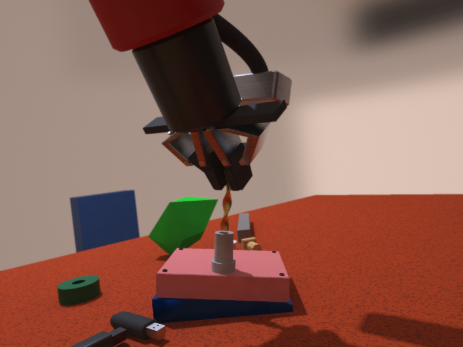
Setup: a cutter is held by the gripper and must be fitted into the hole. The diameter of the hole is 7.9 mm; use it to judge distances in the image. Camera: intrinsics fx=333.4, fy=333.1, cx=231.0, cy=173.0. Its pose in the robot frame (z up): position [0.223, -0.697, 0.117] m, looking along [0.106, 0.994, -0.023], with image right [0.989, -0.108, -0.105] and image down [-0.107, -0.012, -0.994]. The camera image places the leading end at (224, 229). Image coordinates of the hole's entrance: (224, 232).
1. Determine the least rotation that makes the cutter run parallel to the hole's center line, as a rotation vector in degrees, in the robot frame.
[-7, -4, 1]
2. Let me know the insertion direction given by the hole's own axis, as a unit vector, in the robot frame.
[-0.13, 0.02, -0.99]
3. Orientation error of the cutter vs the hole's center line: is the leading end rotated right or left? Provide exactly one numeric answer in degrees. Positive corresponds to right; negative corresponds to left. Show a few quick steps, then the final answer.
Leading end at (224, 229)
30 mm back along its center line: (228, 193)
If it were straight, that would be at (224, 192)
The difference has a component of 3.2 px right
At about 1.25 px/mm, that's 3.2 / 1.25 = 2.6 mm
Its back end leans asin(2.6 / 30) = 5° that way, so its leading end points left
=> -5
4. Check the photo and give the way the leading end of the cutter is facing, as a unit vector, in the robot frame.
[-0.20, 0.14, -0.97]
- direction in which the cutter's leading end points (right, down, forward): [-0.11, 0.98, 0.14]
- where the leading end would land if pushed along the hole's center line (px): (224, 233)
